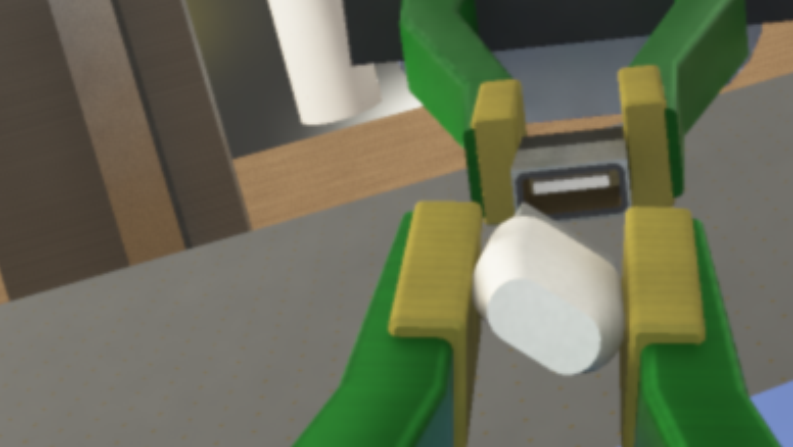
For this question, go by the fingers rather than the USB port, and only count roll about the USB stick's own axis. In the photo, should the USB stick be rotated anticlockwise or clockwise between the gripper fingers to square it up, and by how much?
It should be rotated 30° anticlockwise between the fingers.

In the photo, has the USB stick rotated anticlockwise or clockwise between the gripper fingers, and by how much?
It has rotated 30° clockwise between the fingers.

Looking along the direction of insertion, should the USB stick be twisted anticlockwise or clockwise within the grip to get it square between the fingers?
anticlockwise

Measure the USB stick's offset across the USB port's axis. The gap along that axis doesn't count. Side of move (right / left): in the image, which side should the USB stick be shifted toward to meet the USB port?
Right

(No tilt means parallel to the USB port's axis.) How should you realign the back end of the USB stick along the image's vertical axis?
Tilt it down

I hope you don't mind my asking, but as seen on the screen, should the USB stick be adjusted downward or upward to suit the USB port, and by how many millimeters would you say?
Upward, 1 mm

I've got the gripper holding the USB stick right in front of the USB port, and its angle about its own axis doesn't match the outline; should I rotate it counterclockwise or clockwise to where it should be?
Rotate it 38° counterclockwise.

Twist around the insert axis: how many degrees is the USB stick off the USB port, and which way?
38°, clockwise
